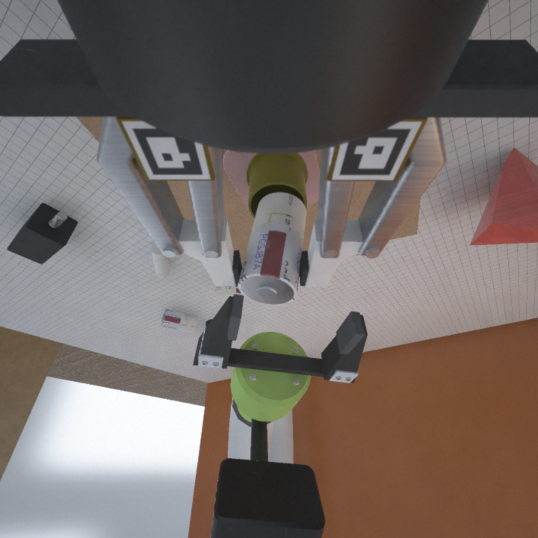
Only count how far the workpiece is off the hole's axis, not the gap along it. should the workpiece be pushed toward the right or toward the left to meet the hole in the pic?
toward the left
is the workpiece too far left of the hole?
no
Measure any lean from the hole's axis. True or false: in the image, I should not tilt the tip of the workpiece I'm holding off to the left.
False
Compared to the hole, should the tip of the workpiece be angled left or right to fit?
Left.
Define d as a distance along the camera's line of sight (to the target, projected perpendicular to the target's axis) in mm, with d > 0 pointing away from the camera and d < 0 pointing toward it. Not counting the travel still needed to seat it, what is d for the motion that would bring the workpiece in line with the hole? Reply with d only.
-2.0
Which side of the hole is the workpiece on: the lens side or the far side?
the far side
